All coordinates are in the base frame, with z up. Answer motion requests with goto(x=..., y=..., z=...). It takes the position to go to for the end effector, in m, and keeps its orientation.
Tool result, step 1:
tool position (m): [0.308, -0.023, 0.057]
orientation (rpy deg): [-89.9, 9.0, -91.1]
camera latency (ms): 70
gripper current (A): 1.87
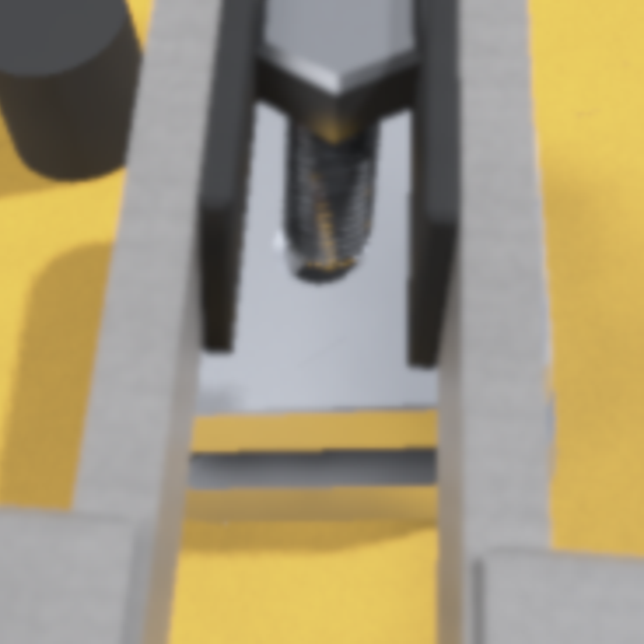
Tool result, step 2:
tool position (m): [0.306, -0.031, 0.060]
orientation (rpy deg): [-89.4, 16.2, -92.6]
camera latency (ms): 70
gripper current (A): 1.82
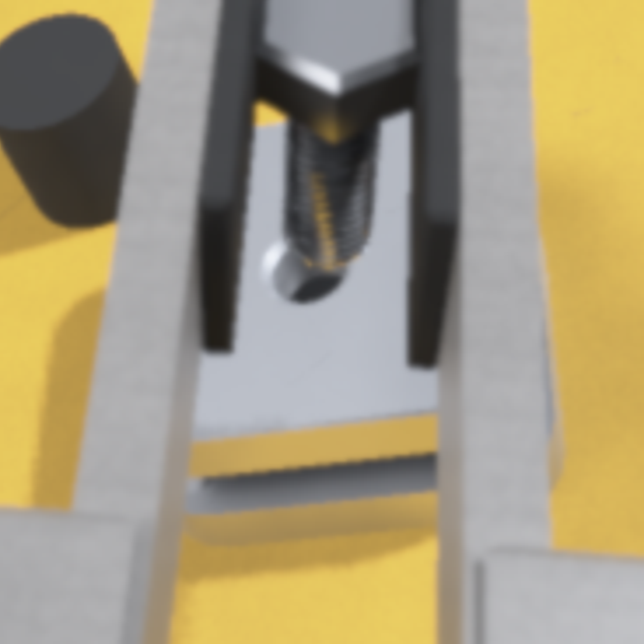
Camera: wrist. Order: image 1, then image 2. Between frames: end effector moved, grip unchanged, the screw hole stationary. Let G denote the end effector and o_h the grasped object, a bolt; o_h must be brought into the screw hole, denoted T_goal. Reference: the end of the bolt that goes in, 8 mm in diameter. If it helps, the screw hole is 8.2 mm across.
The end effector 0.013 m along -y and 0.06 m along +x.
goto(x=0.366, y=-0.044, z=0.060)
